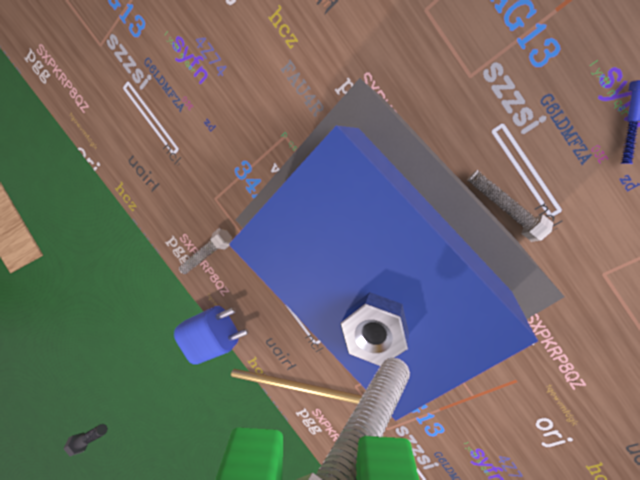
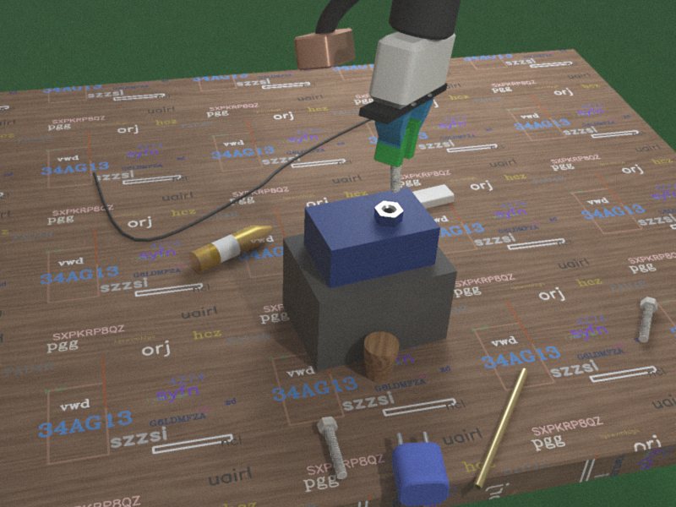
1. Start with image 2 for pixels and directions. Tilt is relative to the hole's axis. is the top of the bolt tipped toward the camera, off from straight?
yes
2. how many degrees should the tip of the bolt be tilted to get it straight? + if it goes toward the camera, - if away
+12°
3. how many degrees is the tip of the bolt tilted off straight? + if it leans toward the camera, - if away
-12°
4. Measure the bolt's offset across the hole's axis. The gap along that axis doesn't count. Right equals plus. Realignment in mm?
-3.2 mm
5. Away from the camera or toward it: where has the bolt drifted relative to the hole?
Away from it
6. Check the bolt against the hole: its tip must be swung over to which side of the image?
Left
